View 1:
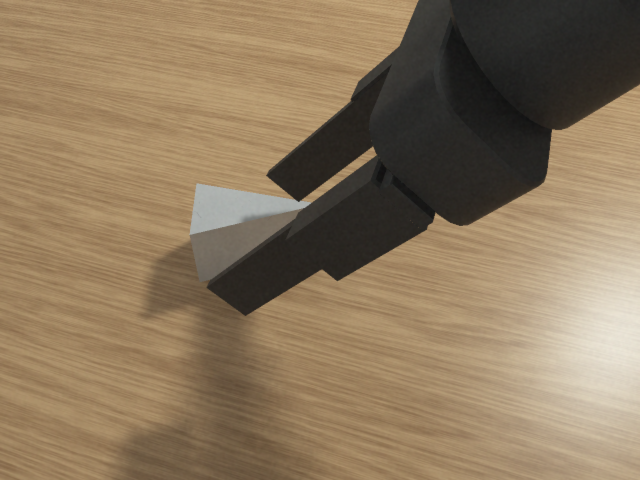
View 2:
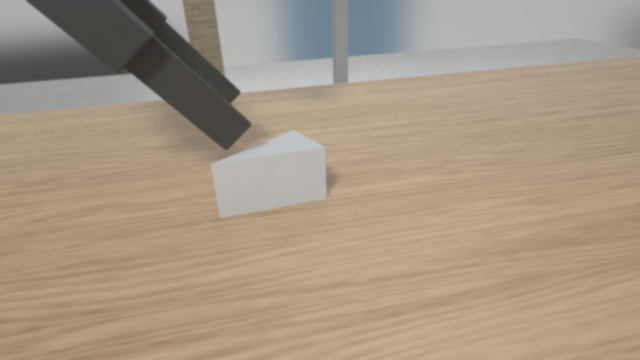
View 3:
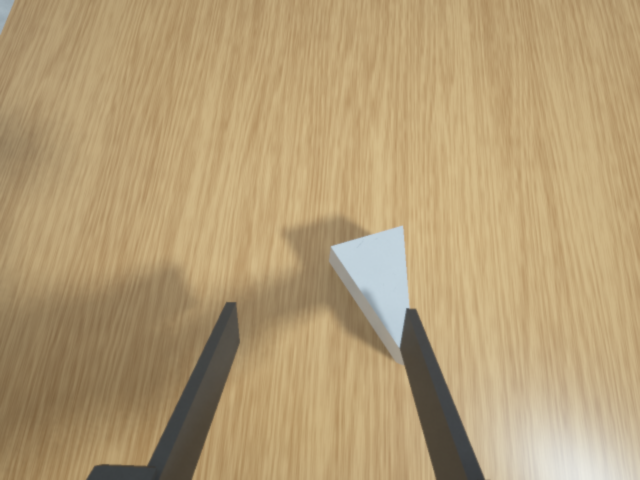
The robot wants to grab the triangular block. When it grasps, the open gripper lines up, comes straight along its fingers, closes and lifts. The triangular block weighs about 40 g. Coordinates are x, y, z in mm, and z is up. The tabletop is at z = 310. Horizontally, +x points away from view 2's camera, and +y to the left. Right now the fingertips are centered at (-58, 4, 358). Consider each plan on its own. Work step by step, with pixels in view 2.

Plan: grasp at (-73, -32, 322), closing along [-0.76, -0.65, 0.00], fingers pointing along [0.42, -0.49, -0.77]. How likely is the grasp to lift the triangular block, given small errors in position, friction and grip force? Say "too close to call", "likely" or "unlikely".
Open fingertips: (262, 160) and (326, 194)
Their height above the table: 12 mm
Way in: clear.
The fingers overlap it by 40 mm from their tips.
Width at the pads: 34 mm
Once gripped, the pads press on it about 15° from head-on.
Weight: about 40 g
Center of mass: (280, 172)
The pads can hold that.
Answer: likely

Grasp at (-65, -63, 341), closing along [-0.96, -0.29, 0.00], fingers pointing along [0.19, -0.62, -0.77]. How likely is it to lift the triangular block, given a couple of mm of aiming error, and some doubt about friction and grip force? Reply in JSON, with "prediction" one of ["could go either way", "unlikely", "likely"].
Open fingertips: (322, 125) and (357, 163)
Their height above the table: 31 mm
Way in: clear.
The fingers overlap it by 16 mm from their tips.
They meet a corner or a slope.
That's too steep for friction to hold.
Answer: {"prediction": "unlikely"}
